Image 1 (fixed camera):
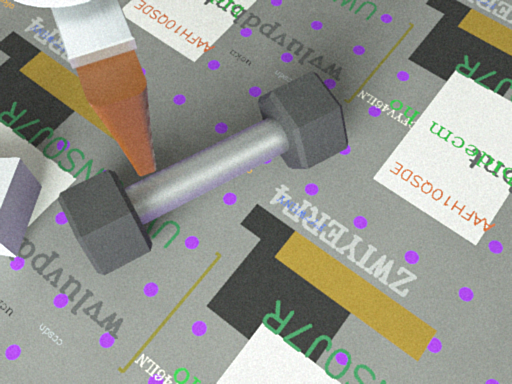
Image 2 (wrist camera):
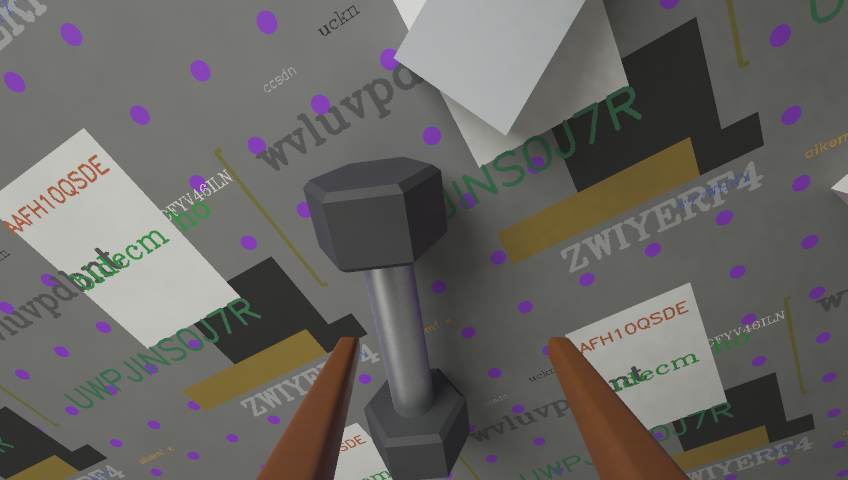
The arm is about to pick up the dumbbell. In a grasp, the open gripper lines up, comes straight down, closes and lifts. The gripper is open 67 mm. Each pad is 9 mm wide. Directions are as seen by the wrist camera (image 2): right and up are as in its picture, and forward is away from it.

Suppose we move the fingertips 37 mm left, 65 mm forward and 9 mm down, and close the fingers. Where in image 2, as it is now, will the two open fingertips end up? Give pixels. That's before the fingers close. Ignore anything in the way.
[311, 326] and [437, 327]

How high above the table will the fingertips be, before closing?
22 mm

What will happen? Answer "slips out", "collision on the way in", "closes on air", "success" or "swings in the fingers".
success
